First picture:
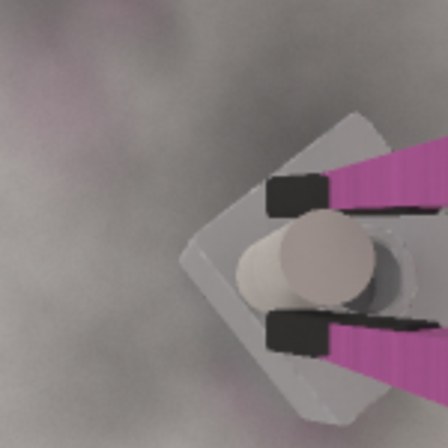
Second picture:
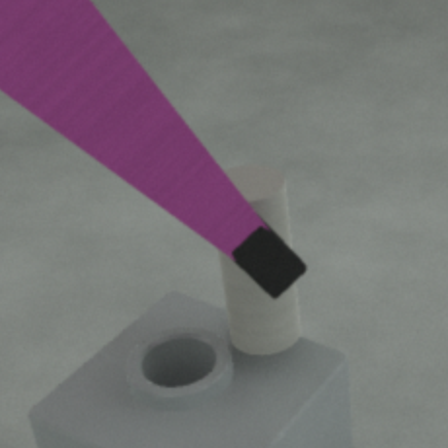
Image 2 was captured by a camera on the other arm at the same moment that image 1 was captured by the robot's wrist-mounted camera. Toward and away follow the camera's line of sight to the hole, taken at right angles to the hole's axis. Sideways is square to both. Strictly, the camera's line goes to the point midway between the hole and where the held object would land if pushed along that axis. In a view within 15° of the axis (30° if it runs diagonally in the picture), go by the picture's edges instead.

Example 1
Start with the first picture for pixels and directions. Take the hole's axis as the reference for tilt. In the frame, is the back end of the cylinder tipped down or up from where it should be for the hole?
down
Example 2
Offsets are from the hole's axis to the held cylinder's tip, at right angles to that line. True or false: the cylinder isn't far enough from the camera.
True
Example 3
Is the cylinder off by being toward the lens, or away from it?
Toward the lens, 19.3 mm.
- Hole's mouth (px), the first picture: (365,275)
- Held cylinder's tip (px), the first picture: (273,276)
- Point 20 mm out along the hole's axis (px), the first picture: (399,262)
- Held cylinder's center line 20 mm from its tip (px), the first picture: (296,267)
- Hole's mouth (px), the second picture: (178,359)
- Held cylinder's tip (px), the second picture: (265,332)
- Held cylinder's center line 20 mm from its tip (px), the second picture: (256,262)
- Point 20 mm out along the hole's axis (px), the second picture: (166,290)
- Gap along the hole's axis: 0.6 mm
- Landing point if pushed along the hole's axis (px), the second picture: (266,334)
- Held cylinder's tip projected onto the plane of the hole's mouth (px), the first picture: (272,276)
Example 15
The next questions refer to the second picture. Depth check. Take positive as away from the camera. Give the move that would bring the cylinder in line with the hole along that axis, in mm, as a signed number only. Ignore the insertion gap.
-4.0
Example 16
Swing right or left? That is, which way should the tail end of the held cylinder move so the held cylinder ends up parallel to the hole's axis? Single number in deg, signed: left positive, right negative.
-1
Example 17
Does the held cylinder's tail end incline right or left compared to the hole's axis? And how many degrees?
1° left
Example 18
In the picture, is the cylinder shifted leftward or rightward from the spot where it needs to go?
It's shifted rightward.
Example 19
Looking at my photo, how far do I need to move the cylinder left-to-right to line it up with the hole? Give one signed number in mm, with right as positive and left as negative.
-20.8 mm
